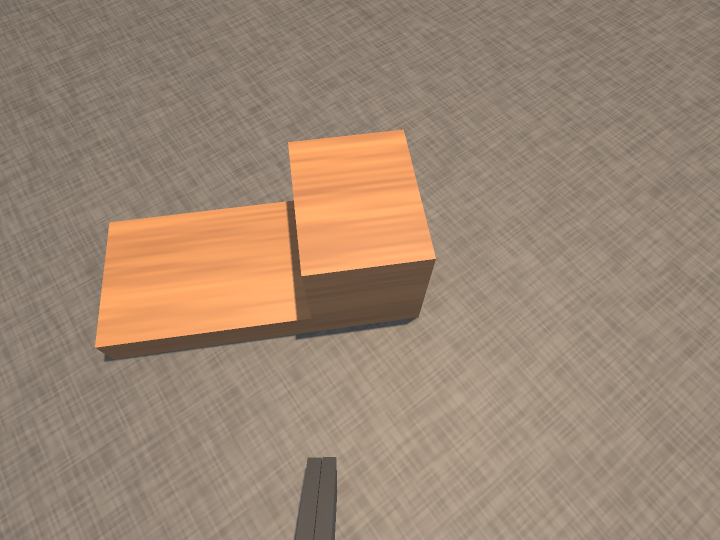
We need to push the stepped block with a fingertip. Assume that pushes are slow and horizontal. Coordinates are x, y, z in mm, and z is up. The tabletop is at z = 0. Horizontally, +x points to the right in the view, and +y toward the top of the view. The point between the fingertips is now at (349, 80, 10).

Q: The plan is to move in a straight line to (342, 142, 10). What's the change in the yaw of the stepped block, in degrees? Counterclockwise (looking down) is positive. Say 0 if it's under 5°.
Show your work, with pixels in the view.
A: The push goes from (322, 472) to (308, 273).
In the view, it goes mostly up.
The center of mass is at (303, 249). Projected to the push's height, it's at (305, 258).
The push's line passes through the center of mass.
Pushing up, through the center of mass, slides it with almost no turn.
Answer: 0
